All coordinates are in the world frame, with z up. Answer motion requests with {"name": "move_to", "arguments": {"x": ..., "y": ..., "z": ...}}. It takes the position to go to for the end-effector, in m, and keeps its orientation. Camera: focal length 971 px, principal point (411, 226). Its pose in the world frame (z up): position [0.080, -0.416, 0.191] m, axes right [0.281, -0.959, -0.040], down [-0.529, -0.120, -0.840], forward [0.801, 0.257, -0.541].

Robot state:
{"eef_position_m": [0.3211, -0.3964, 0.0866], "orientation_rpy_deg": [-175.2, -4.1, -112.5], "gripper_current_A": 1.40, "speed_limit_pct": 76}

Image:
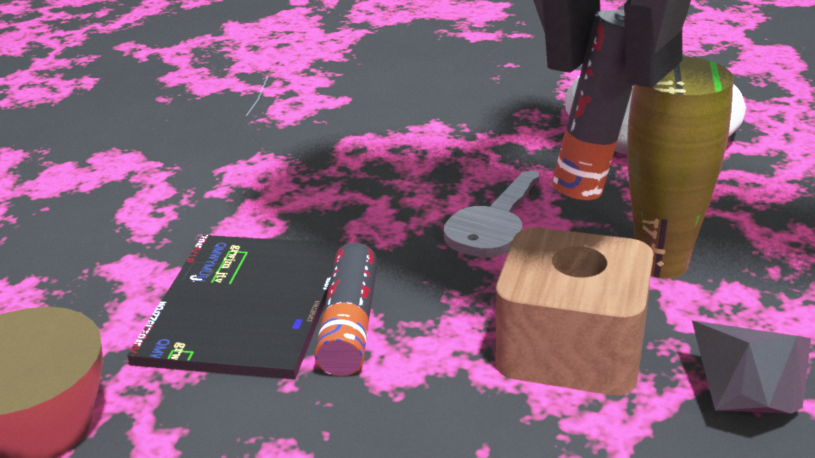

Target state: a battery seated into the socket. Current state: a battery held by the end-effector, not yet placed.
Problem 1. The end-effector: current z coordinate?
0.0866 m
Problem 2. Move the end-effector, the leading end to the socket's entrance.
{"name": "move_to", "arguments": {"x": 0.3157, "y": -0.3991, "z": 0.0654}}
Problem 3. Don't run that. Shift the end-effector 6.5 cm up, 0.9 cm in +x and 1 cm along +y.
{"name": "move_to", "arguments": {"x": 0.3301, "y": -0.3864, "z": 0.1516}}
